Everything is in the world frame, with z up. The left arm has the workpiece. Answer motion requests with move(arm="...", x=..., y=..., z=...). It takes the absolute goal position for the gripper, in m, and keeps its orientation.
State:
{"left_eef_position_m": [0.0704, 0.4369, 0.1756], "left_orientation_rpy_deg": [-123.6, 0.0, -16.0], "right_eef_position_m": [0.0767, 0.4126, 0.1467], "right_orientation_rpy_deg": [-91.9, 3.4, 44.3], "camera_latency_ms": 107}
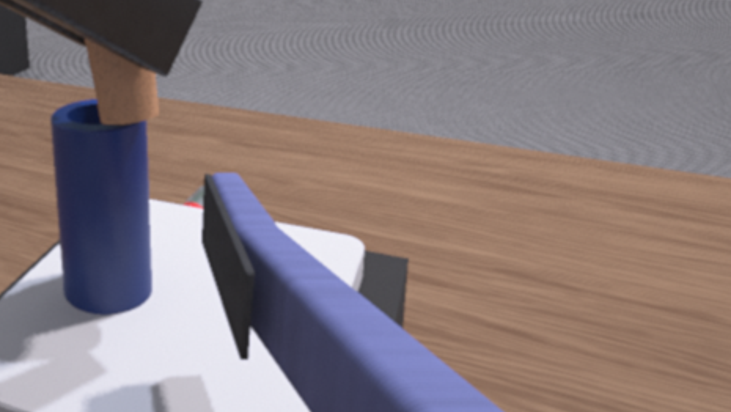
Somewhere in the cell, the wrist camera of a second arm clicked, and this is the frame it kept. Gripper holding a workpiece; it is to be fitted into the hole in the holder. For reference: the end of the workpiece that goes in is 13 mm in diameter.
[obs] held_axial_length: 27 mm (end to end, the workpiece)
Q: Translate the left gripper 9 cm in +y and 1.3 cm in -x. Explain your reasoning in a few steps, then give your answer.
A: Now at [0.0704, 0.4369, 0.1756]
Move by [-0.0130, 0.0900, 0.0000]
x: 0.0704 - 0.0130 = 0.0574
y: 0.4369 + 0.0900 = 0.5269
z: 0.1756 + 0.0000 = 0.1756
Answer: move(arm="left", x=0.0574, y=0.5269, z=0.1756)

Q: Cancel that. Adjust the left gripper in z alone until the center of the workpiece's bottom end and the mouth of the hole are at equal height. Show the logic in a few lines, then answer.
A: Now at [0.0704, 0.4369, 0.1756]
Move by [0.0000, 0.0000, -0.0022]
x: 0.0704 + 0.0000 = 0.0704
y: 0.4369 + 0.0000 = 0.4369
z: 0.1756 - 0.0022 = 0.1734
Answer: move(arm="left", x=0.0704, y=0.4369, z=0.1734)
